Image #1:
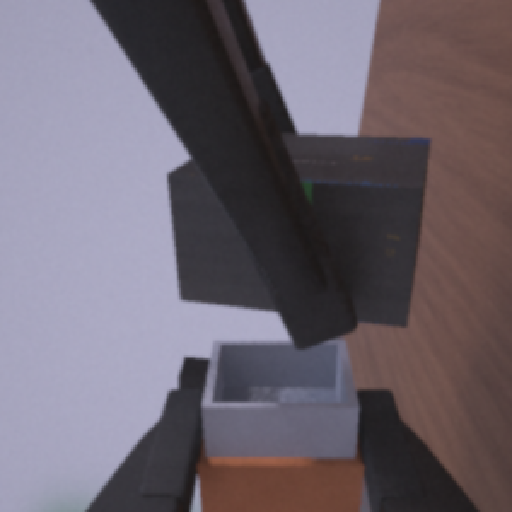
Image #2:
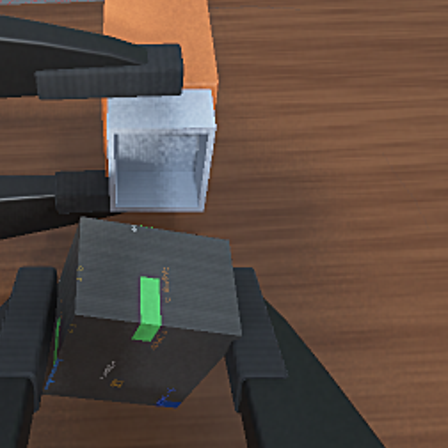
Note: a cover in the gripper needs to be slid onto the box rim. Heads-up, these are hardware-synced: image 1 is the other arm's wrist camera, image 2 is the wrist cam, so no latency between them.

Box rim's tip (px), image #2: (158, 173)
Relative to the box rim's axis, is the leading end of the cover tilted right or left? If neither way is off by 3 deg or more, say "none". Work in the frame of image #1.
none
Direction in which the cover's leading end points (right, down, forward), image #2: [0.00, -0.76, 0.65]
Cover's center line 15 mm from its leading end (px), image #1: (309, 194)
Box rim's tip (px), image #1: (279, 371)
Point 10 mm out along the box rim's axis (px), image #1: (279, 331)
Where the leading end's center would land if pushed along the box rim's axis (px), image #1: (305, 389)
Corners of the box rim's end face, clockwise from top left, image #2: (106, 128), (216, 127), (203, 211), (110, 211)
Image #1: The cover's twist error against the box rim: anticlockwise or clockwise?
The twist error is clockwise.
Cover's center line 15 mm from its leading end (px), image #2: (132, 336)
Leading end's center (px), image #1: (308, 274)
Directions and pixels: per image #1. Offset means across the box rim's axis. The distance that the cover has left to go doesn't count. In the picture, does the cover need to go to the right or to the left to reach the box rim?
It needs to go to the left.
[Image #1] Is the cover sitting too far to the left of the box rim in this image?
No
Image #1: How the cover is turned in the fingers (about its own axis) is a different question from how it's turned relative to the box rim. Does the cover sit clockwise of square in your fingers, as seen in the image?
Yes
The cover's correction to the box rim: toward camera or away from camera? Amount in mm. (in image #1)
Away from camera, 6 mm.
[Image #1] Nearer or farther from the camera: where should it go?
farther
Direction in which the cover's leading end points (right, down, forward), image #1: [0.03, 0.88, 0.47]
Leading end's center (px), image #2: (132, 275)
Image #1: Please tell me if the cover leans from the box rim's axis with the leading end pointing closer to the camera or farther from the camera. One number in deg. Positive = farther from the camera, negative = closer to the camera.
0
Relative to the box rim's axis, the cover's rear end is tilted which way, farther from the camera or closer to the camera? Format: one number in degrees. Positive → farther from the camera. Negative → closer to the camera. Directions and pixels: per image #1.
0
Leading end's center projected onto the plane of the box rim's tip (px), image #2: (131, 186)
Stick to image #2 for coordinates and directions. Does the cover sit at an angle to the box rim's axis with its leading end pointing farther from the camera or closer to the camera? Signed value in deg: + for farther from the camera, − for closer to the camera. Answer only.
1
